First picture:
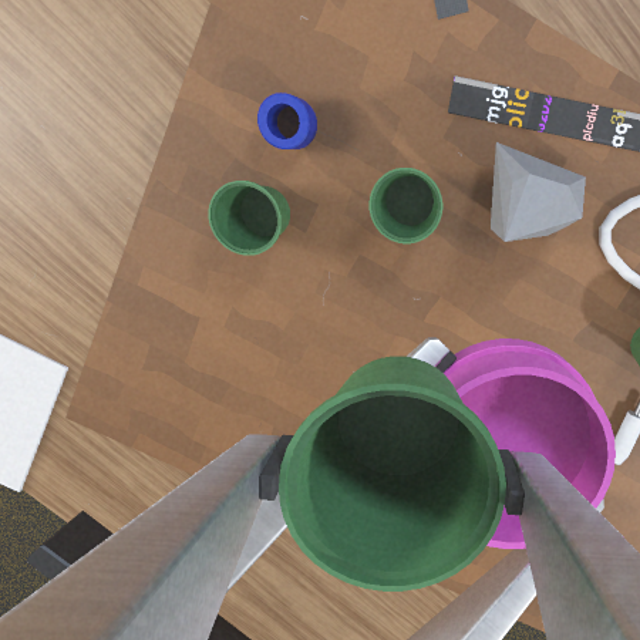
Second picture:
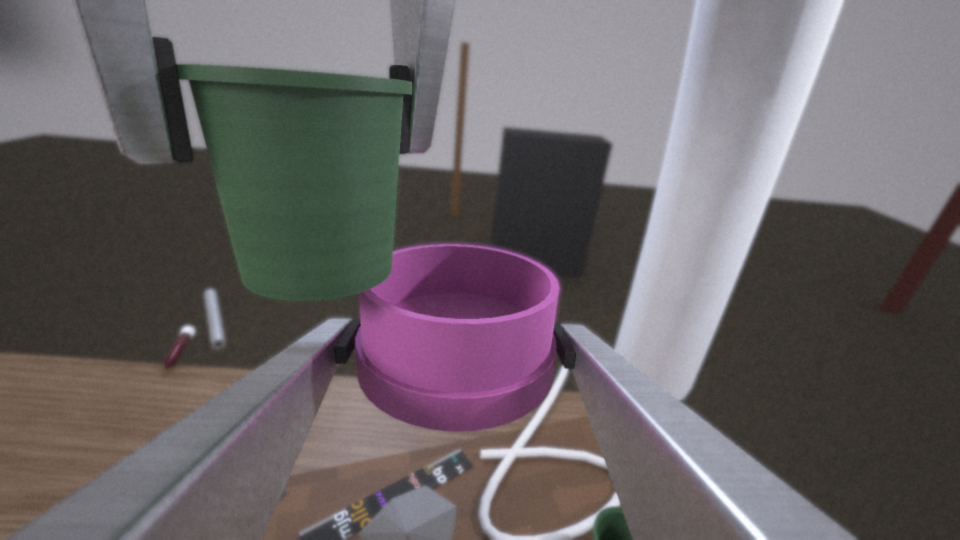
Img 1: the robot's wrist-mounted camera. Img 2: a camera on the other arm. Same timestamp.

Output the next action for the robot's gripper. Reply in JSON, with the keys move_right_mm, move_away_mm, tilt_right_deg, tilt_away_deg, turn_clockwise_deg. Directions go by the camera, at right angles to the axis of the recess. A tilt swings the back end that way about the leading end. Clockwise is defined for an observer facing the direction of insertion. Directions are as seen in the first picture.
{"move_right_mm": 24.5, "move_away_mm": 17.7, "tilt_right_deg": 0, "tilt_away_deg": 0, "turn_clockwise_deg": 0}
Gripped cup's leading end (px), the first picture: (398, 418)
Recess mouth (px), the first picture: (518, 461)
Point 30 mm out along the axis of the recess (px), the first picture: (545, 527)
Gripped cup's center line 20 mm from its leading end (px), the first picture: (396, 454)
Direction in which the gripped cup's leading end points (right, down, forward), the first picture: [-0.04, -0.26, 0.97]
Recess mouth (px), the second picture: (460, 275)
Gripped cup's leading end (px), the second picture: (320, 270)
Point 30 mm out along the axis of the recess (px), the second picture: (466, 140)
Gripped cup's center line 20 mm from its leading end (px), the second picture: (311, 169)
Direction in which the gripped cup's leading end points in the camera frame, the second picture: [-0.06, 0.93, 0.38]
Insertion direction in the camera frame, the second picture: [-0.06, 0.93, 0.38]
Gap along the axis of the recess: 4.2 mm
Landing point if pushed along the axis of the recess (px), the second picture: (322, 289)
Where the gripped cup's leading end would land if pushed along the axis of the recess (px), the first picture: (399, 412)
